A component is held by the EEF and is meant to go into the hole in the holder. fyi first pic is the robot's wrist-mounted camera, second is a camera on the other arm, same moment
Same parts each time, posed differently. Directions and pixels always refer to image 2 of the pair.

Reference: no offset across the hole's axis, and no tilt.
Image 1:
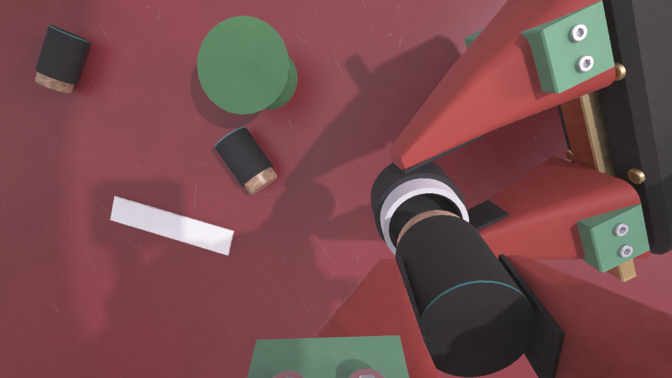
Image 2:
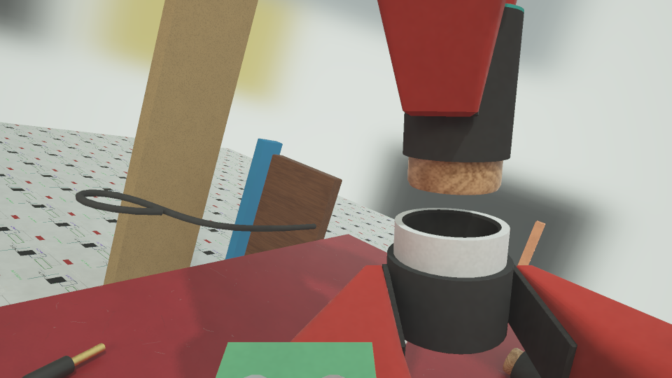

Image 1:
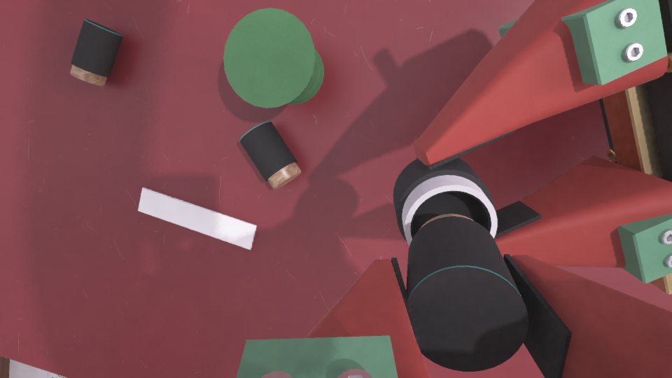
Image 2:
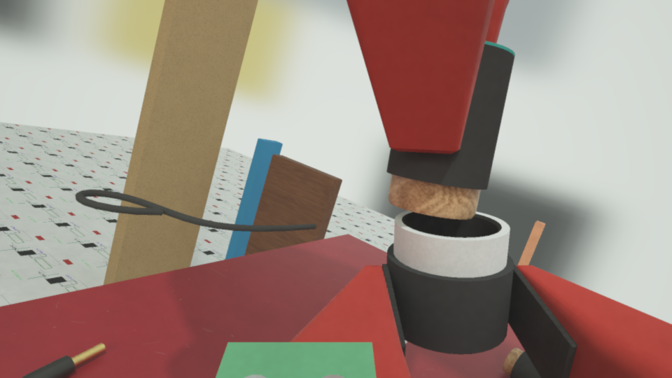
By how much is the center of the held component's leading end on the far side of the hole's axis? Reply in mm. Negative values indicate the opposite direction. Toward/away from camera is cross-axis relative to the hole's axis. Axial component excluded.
0.8

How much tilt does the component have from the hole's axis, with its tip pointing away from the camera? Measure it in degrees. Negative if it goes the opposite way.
-6.4

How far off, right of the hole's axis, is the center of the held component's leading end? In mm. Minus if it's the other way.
-4.6

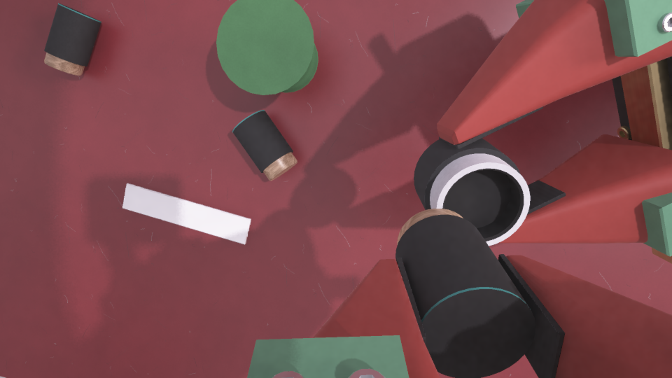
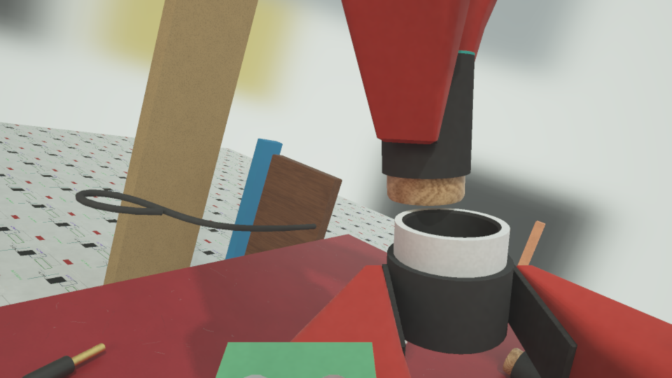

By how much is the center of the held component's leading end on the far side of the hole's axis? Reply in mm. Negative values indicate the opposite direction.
14.3

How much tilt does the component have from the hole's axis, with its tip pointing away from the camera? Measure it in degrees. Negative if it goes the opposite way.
-0.4

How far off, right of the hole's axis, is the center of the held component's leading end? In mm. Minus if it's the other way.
-6.3
